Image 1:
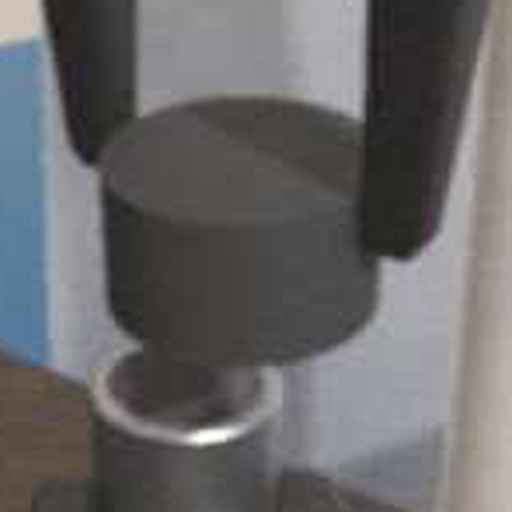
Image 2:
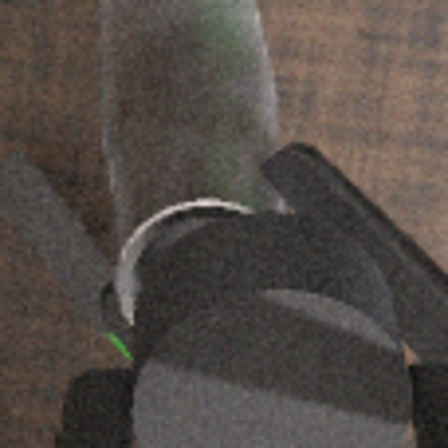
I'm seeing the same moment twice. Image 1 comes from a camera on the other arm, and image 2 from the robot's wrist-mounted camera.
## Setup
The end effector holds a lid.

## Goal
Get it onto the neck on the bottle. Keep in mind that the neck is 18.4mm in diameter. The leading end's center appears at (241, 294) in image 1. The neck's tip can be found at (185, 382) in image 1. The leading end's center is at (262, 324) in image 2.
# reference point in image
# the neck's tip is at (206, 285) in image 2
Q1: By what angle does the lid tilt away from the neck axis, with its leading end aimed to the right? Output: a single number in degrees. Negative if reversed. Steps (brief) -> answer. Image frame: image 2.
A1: Leading end at (262, 324)
10 mm back along its center line: (269, 385)
If it were straight, that would be at (271, 380)
The difference has a component of 2.0 px to the left
At about 11.25 px/mm, that's 2.0 / 11.25 = 0.2 mm
Its back end leans asin(0.2 / 10) = 1° that way, so its leading end points to the right
=> 1

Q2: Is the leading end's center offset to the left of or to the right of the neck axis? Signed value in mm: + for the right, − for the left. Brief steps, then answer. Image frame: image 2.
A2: Leading end at (262, 324), neck at (206, 285)
Gap along the axis ≈ 10.6 mm
Pushed straight on, it lands at (253, 270)
Its miss has a component of 49.3 px to the right
Scale that way ≈ 10.0 px/mm
Offset = 49.3 / 10.0 = 4.9 mm
=> 4.9
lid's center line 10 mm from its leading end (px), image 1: (241, 196)
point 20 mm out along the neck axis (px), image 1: (190, 193)
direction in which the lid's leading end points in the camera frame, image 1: [0.06, 0.81, 0.59]
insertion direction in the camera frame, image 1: [0.02, 0.83, 0.56]
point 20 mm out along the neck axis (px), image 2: (217, 392)
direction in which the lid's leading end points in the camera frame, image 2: [-0.01, -0.53, 0.85]
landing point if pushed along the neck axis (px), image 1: (236, 391)
